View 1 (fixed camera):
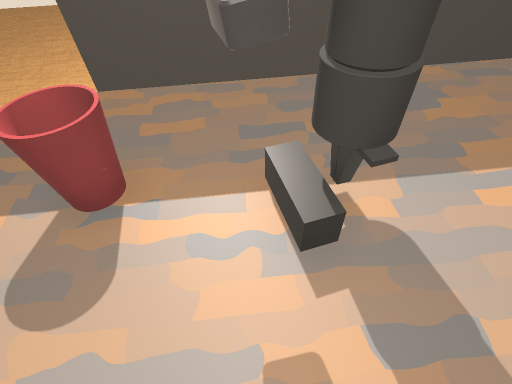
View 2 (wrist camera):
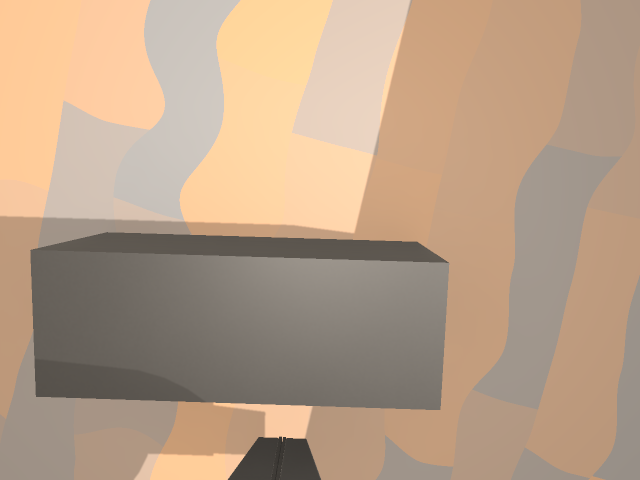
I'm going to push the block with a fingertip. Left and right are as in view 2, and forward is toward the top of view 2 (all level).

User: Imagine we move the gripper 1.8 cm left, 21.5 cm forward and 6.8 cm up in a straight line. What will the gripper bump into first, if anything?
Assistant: The block
